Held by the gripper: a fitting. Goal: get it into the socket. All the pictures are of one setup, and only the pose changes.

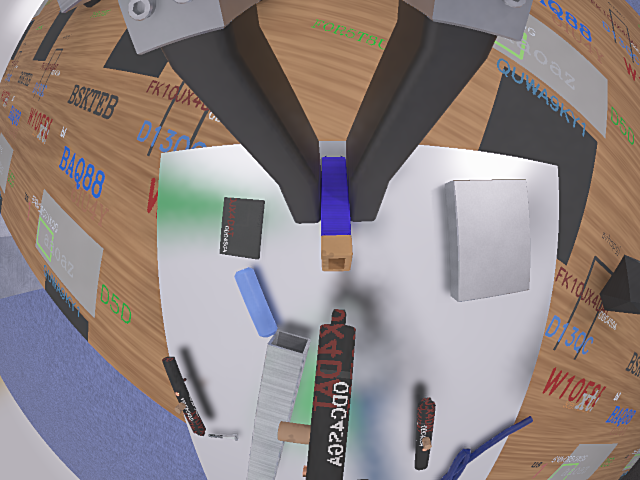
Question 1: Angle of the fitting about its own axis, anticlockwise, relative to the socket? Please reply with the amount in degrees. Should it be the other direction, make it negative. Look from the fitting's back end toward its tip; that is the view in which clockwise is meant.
0
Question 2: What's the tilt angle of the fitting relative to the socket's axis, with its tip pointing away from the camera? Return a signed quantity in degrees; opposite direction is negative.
2

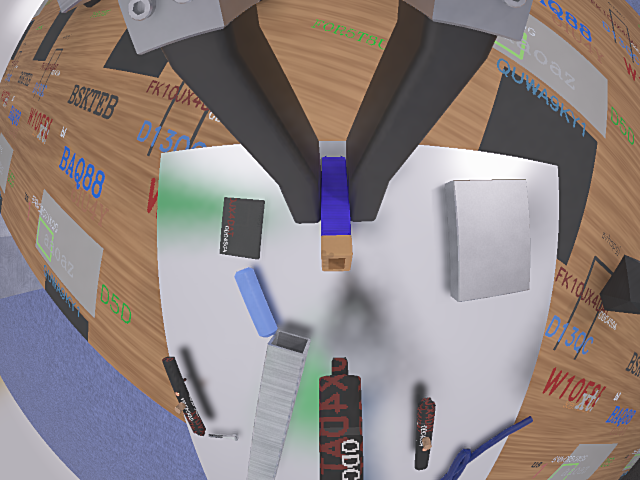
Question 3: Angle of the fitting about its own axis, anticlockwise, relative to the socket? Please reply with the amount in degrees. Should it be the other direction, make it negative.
3
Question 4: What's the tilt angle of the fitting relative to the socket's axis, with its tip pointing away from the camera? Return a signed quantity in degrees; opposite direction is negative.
11

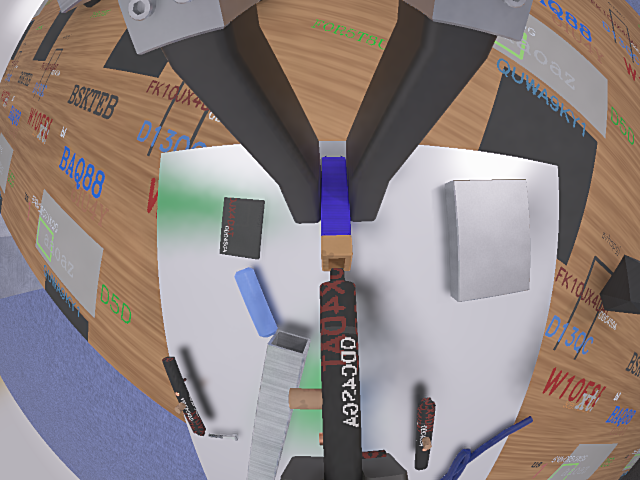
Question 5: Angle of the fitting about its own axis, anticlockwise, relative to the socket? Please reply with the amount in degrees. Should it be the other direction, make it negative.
0
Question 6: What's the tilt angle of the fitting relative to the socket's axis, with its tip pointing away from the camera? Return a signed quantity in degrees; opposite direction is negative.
0

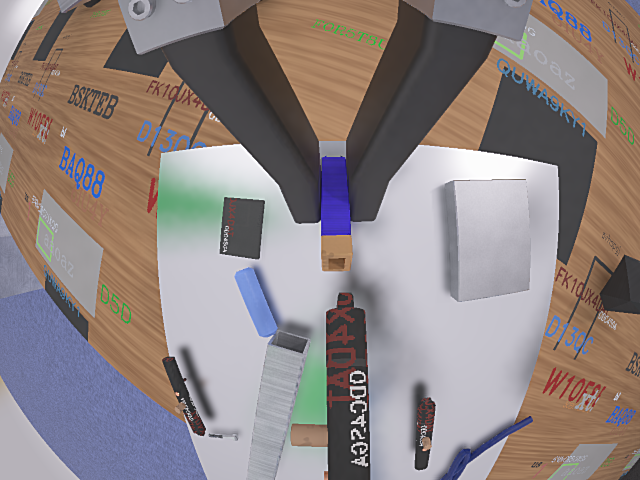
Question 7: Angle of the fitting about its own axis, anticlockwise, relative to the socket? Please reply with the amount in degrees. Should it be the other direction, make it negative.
-1
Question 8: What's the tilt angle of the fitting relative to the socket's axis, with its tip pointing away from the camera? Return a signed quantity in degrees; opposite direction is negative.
3

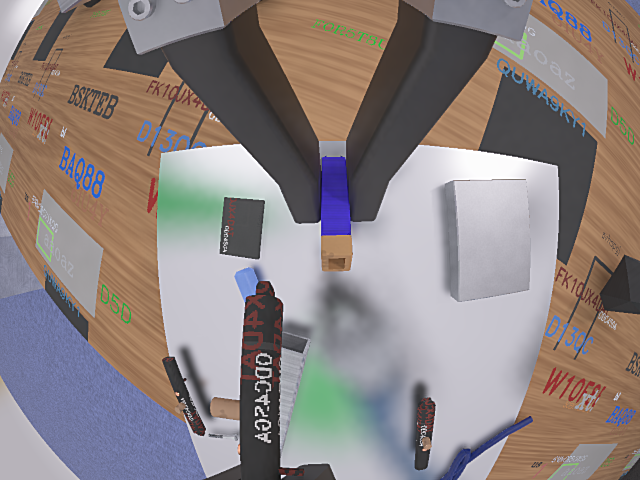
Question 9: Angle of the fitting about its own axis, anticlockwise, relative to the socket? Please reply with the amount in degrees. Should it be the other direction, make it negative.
1
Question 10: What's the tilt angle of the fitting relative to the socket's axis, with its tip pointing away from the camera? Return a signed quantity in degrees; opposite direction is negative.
0

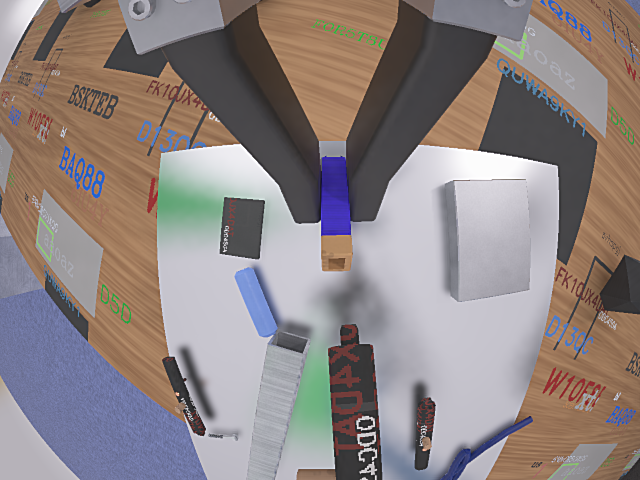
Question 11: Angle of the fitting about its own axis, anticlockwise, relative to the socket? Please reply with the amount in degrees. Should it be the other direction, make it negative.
5
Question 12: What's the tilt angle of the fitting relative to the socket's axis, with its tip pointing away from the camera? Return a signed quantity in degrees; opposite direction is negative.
2

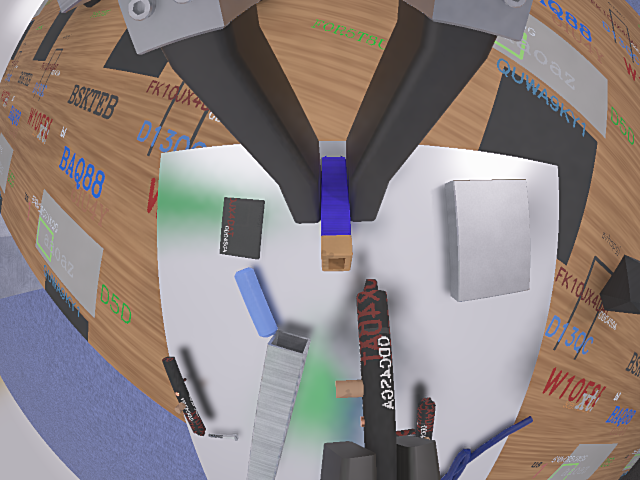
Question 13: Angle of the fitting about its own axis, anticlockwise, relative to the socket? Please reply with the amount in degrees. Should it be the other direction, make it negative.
1
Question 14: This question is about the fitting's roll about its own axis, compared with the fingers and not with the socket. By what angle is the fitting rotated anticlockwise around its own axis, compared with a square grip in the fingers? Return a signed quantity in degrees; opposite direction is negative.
16
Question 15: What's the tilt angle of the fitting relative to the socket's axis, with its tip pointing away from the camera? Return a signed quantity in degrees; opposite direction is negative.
0

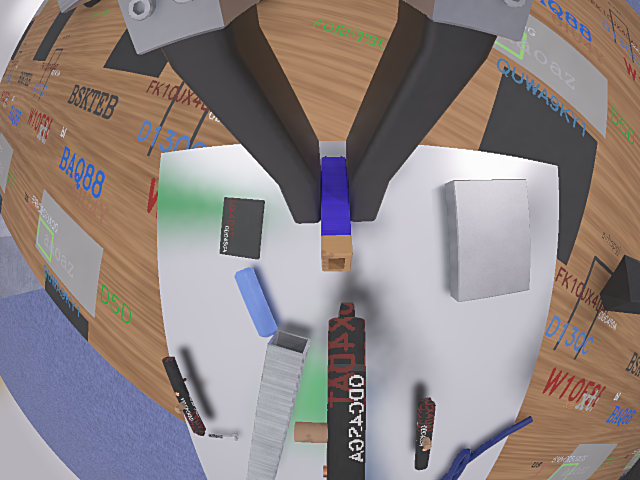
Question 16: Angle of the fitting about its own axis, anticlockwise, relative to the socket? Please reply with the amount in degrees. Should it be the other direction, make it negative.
-2
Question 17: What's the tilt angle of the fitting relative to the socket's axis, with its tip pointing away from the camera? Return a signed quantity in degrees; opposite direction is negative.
2
